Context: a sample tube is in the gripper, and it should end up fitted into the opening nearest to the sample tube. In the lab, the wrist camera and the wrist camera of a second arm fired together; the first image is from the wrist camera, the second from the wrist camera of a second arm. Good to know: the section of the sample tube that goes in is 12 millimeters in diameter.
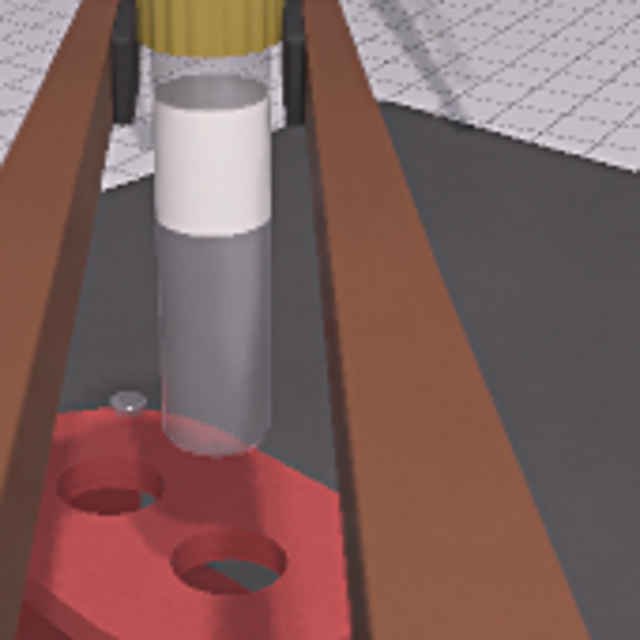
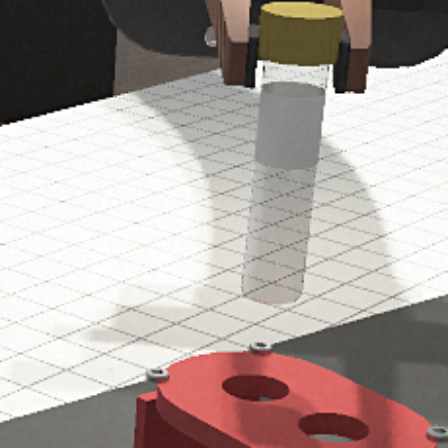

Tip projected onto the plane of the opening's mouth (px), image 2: [261, 385]
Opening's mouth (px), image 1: [229, 561]
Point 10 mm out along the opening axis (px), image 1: [228, 492]
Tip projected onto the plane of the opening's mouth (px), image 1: [218, 569]
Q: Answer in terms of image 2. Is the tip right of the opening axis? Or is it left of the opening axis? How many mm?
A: 1.1 mm right
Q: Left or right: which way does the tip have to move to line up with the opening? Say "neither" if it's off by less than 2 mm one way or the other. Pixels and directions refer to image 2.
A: neither
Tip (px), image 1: [217, 431]
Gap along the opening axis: 19.4 mm
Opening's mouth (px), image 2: [255, 387]
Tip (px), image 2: [270, 294]
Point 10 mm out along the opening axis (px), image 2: [260, 341]
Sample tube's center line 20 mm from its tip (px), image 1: [214, 272]
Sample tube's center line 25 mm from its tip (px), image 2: [284, 170]
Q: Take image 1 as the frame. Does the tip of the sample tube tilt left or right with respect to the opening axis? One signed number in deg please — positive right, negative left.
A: 0
